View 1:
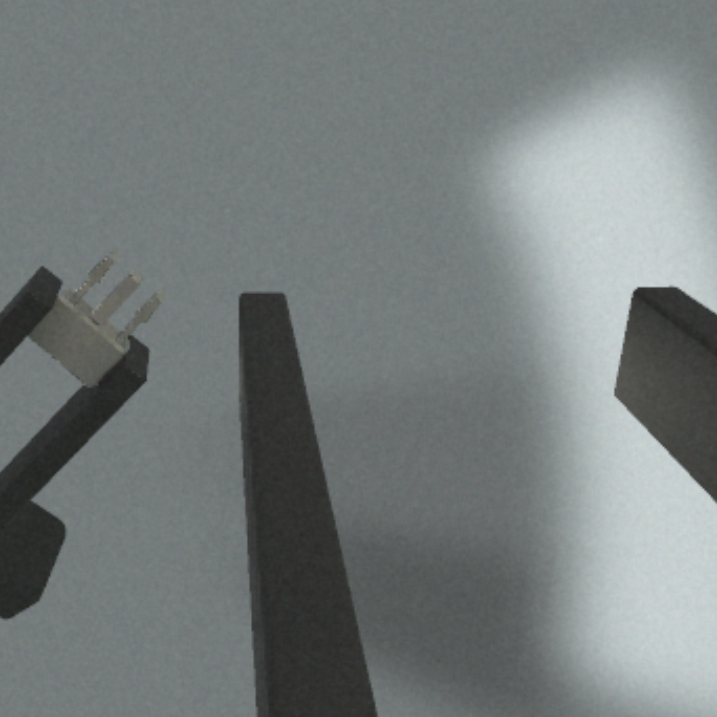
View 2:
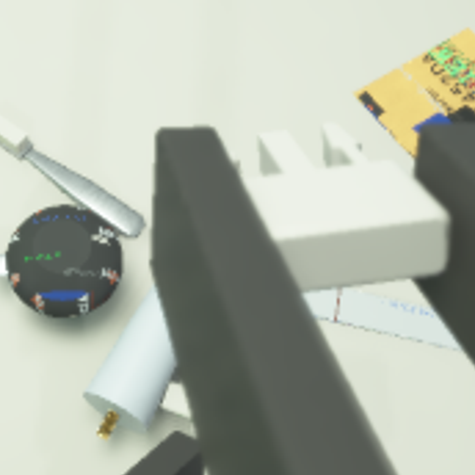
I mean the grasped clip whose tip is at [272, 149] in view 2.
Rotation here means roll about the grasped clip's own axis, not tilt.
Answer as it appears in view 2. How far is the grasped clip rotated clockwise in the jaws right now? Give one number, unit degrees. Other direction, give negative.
-8
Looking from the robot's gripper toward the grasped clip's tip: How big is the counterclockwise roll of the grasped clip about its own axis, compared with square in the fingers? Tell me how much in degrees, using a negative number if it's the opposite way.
+8
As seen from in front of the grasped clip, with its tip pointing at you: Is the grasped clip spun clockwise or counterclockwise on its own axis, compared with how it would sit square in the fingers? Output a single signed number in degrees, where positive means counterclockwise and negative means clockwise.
-8
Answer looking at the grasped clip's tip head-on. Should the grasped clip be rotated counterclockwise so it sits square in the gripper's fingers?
Yes
